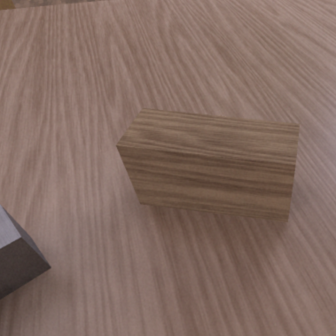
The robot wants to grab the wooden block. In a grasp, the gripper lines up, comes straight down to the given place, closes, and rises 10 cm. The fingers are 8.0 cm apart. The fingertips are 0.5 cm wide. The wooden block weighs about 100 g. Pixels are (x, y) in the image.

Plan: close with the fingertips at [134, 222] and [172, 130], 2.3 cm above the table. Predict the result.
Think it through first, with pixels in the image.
Way in: clear.
The fingers overlap it by 2.5 cm from their tips.
Width at the pads: 3.6 cm
Once gripped, the pads press on it head-on.
Weight: about 100 g
Center of mass: [216, 165], 3.7 cm horizontally from the middle of where it's gripped
The pads can hold that.
Answer: It's held firmly, and lifts cleanly.
